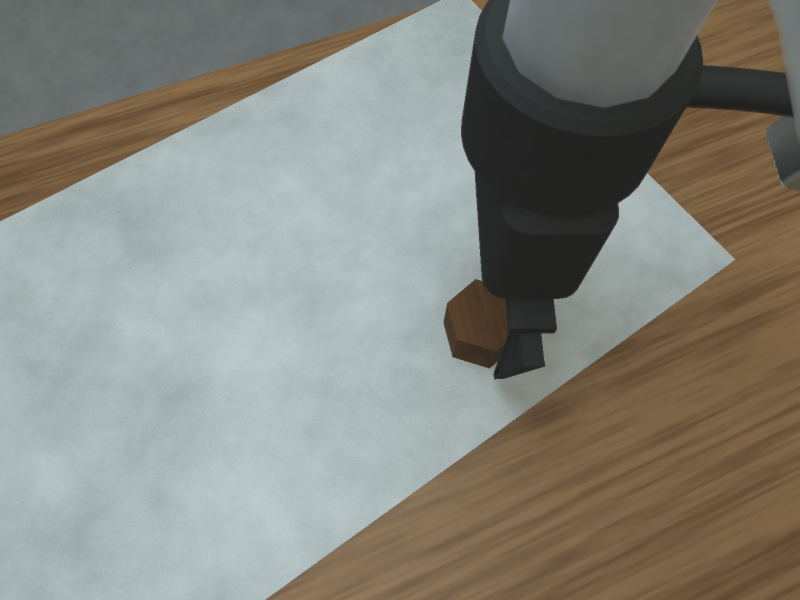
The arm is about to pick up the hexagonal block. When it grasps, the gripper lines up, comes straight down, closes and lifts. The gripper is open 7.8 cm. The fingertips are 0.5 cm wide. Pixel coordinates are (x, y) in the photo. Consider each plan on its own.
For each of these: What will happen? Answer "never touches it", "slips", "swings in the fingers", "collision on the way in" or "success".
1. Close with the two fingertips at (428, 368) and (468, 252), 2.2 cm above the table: slips
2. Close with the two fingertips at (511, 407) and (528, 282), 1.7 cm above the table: slips
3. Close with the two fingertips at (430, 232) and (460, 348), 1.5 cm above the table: collision on the way in
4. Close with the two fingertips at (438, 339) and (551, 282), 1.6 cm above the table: success
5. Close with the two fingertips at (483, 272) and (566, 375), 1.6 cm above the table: slips
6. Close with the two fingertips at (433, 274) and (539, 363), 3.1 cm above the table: never touches it
